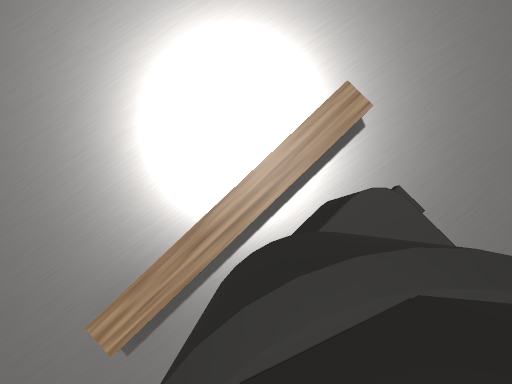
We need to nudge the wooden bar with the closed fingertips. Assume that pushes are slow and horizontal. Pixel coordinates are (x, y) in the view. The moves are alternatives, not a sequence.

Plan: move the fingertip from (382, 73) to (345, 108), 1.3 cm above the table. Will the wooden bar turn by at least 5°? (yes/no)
no

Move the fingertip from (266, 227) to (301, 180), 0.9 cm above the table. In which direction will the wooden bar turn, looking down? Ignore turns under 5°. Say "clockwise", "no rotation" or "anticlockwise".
no rotation

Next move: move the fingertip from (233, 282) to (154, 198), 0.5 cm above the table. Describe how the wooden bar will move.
It slides, and turns clockwise by about 30° (seen from above).

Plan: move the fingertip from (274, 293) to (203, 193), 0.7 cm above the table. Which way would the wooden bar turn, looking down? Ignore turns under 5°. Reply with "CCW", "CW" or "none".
CW

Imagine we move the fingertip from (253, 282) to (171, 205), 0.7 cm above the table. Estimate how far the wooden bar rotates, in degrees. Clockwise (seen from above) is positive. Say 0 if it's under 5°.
25

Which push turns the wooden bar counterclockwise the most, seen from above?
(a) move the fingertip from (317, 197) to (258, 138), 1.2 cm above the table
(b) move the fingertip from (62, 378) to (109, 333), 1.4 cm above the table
(a)

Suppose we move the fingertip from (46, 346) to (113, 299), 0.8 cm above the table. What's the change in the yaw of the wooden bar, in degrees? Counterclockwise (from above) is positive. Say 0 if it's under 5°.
0

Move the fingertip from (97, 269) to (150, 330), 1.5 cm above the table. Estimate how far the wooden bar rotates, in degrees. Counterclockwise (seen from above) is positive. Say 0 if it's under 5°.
13

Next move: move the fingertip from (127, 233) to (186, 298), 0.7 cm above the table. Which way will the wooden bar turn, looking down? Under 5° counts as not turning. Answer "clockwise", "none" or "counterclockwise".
counterclockwise
